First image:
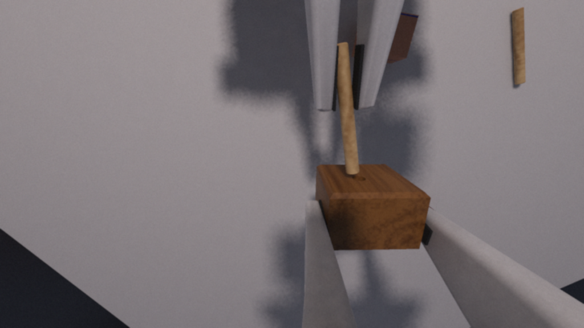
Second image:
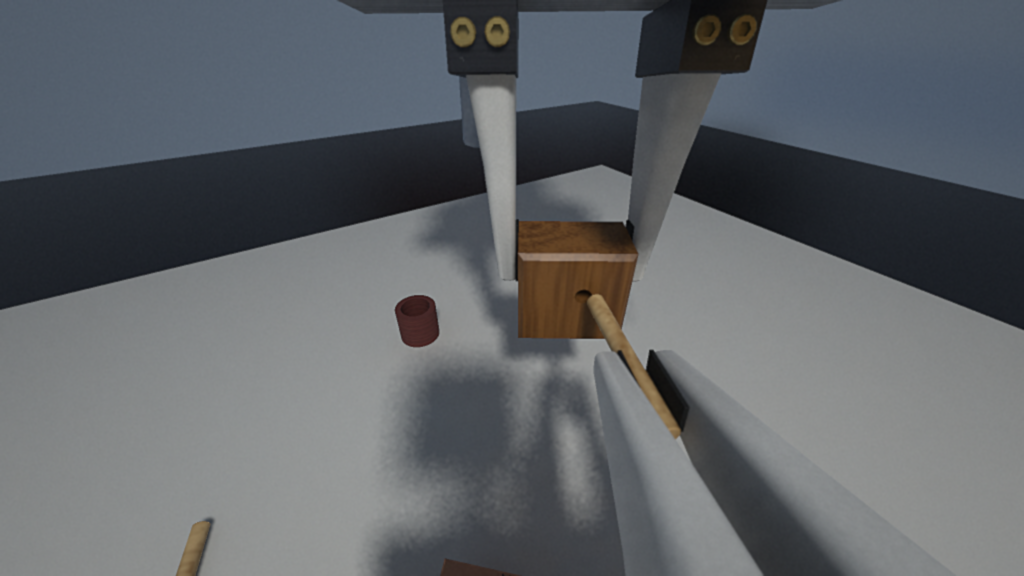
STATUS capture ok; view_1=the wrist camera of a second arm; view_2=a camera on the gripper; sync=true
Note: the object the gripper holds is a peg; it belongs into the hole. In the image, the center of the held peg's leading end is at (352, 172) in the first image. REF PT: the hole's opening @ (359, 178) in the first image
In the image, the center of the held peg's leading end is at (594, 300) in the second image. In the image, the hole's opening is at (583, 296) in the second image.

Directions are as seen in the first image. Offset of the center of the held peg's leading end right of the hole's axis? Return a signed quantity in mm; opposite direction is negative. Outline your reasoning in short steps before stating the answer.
Leading end at (352, 172), hole at (359, 178)
Gap along the axis ≈ 3.1 mm
Pushed straight in, it lands at (352, 179)
Its miss has a component of 6.9 px left
Scale that way ≈ 2.37 px/mm
Offset = 6.9 / 2.37 = 2.9 mm
Final answer: -2.9
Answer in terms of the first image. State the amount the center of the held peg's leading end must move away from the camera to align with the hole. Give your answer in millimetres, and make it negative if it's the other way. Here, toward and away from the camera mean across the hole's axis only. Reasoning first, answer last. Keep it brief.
The first image: leading end at (352, 172), hole at (359, 178)
The second image: leading end at (594, 300), hole at (583, 296)
Let g be the gap along the axis, d the offset away from the first image's camera, and s the offset to the right in the first image
s ≈ -2.9 mm
In the first image it looks 2.3 mm out along the axis: 0.93 g + 0.36 d + 0.01 s = 2.3
In the second image it looks 3.4 mm across the axis (right is positive): -0.57 d - 0.82 s = 3.4
Solving: g = 3.2 mm, d = -1.8 mm
Final answer: 1.8
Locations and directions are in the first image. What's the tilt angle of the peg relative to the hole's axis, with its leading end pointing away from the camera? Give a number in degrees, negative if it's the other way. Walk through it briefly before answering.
If it were straight, the peg would be seen about 70° from end-on
It's seen about 67° from end-on
Its back end leans 70 - 67 = 3° closer to the camera, so its leading end points farther from the camera
Final answer: 3
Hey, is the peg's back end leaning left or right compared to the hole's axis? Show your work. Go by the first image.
Leading end at (352, 172)
50 mm back along its center line: (340, 45)
If it were straight, that would be at (364, 42)
The difference has a component of 24.0 px left
At about 2.88 px/mm, that's 24.0 / 2.88 = 8.3 mm
Its back end leans asin(8.3 / 50) = 10° that way, so its leading end points right
Final answer: left
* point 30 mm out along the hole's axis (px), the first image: (366, 108)
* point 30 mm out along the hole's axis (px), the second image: (597, 362)
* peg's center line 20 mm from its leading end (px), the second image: (617, 342)
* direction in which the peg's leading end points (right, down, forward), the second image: [-0.15, -0.58, 0.80]
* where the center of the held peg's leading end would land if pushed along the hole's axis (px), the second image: (593, 294)
